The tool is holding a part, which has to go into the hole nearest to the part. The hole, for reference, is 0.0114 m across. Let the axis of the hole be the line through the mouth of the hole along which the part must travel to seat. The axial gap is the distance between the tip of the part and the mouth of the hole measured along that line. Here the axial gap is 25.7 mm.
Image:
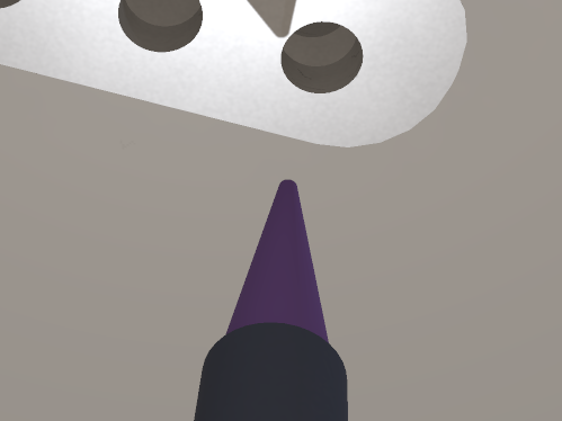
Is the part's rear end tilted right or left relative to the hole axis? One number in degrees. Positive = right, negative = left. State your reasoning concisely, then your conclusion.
Tip at (288, 187)
30 mm back along its center line: (275, 364)
If it were straight, that would be at (303, 379)
The difference has a component of 25.8 px left
At about 10.83 px/mm, that's 25.8 / 10.83 = 2.4 mm
Its rear end leans asin(2.4 / 30) = 5° that way, so its tip points right
=> -5
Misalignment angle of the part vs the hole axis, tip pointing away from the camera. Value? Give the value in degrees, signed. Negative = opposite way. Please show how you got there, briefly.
Tip at (288, 187)
30 mm back along its center line: (275, 364)
If it were straight, that would be at (303, 379)
The difference has a component of 16.3 px closer to the camera
At about 7.84 px/mm, that's 16.3 / 7.84 = 2.1 mm
Its rear end leans asin(2.1 / 30) = 4° that way, so its tip points farther from the camera
=> +4
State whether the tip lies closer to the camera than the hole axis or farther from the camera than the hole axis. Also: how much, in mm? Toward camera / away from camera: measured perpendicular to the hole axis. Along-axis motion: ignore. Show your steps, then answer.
Tip at (288, 187), hole at (321, 58)
Gap along the axis ≈ 25.7 mm
Pushed straight in, it lands at (279, 77)
Its miss has a component of 14.5 px farther from the camera
Scale that way ≈ 6.22 px/mm
Offset = 14.5 / 6.22 = 2.3 mm
=> 2.3 mm farther
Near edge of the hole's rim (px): (318, 22)
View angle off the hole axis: 29°
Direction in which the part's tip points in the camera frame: [0.07, -0.44, 0.90]
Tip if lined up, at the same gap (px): (338, 165)
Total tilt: 6°
